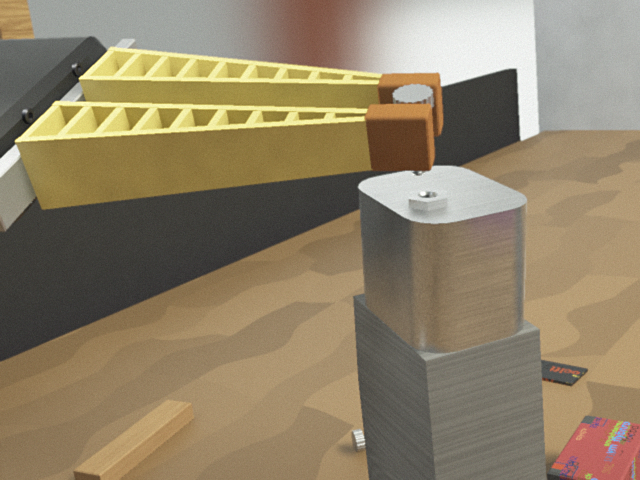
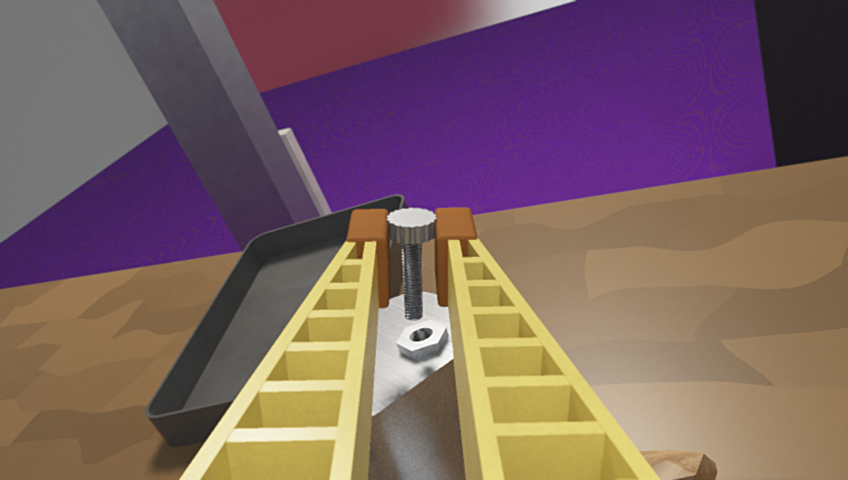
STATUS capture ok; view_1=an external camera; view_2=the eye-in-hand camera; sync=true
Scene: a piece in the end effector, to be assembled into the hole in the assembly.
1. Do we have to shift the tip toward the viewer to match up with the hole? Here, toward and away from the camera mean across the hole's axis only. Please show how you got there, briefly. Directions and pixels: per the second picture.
The second picture: tip at (413, 316), hole at (421, 334)
The first picture: tip at (418, 172), hole at (427, 194)
Let g be the gap along the axis, d the offset away from the second picture's camera, and s the offset to the right in the second picture
s ≈ -0.4 mm
In the second picture it looks 5.1 mm out along the axis: 0.86 g + 0.51 d = 5.1
In the first picture it looks -2.7 mm across the axis (right is positive): 1.0 d - 0.01 s = -2.7
Solving: g = 7.5 mm, d = -2.7 mm
So: No
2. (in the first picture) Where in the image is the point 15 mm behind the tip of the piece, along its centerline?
(415, 130)
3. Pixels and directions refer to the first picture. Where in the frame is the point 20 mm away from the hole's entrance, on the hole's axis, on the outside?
(426, 133)
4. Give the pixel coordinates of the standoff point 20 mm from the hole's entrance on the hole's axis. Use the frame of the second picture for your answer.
(400, 270)
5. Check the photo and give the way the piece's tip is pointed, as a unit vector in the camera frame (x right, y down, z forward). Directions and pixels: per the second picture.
[0.01, 0.91, 0.42]
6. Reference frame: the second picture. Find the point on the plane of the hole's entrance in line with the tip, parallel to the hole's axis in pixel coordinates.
(421, 340)
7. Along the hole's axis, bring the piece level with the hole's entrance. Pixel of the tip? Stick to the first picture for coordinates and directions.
(419, 194)
